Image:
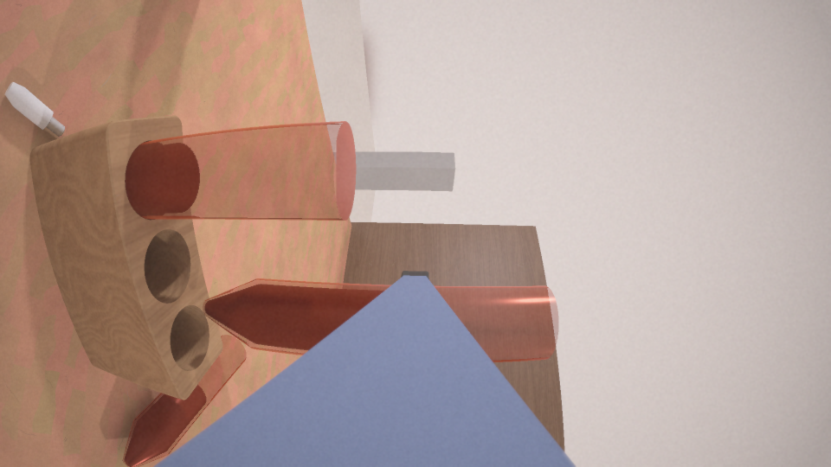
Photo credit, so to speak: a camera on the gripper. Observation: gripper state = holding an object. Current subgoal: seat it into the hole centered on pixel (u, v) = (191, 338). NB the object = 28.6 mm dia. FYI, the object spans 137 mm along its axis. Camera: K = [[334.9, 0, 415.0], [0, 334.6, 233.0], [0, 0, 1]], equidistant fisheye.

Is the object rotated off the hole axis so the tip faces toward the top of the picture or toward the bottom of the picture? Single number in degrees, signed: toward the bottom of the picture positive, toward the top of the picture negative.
0
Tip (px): [207, 307]
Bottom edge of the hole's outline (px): [189, 370]
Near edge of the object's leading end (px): [202, 306]
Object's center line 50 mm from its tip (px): [314, 319]
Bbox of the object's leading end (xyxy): [202, 299, 211, 315]
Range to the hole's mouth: 15.8 cm
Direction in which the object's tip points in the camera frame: [-1.00, -0.02, 0.01]
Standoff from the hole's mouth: 7.9 mm
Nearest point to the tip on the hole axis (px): [204, 341]
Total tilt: 0°
